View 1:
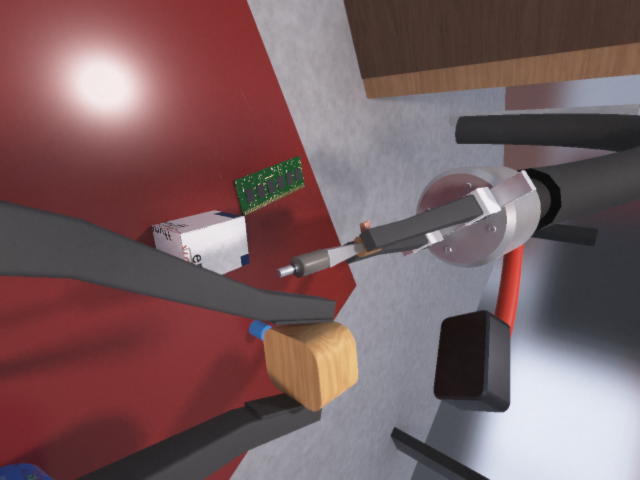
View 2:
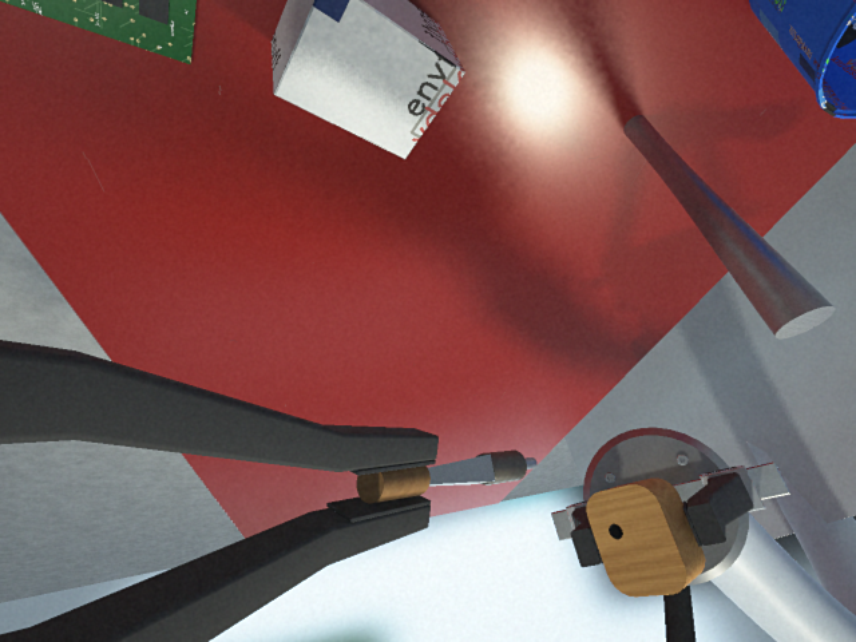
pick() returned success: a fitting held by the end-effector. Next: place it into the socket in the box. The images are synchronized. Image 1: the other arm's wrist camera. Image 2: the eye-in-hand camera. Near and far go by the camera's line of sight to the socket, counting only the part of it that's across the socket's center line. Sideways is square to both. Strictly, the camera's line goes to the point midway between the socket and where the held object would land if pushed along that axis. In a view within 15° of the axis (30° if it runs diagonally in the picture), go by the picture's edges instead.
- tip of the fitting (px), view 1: (278, 273)
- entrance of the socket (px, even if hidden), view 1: (320, 335)
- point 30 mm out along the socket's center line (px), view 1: (374, 307)
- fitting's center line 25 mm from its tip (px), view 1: (323, 258)
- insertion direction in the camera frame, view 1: [-0.72, 0.18, -0.67]
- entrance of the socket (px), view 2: (615, 531)
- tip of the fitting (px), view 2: (532, 462)
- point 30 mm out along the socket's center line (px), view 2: (560, 556)
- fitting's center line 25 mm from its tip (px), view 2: (482, 469)
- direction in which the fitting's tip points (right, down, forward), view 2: [0.72, 0.14, 0.68]
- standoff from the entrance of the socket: 2 mm
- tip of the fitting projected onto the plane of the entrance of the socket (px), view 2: (535, 462)
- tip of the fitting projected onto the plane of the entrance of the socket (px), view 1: (274, 274)
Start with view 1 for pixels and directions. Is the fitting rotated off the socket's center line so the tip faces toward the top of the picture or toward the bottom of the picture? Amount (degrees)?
1° down
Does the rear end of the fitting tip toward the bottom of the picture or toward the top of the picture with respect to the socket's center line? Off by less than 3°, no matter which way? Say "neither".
neither
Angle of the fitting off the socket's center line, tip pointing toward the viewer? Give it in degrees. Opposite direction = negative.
1
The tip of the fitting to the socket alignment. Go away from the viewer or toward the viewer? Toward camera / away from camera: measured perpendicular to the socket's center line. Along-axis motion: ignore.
toward
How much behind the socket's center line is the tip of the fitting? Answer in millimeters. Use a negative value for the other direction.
14
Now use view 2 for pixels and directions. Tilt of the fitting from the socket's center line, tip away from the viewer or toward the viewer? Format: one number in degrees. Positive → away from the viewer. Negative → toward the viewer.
-1
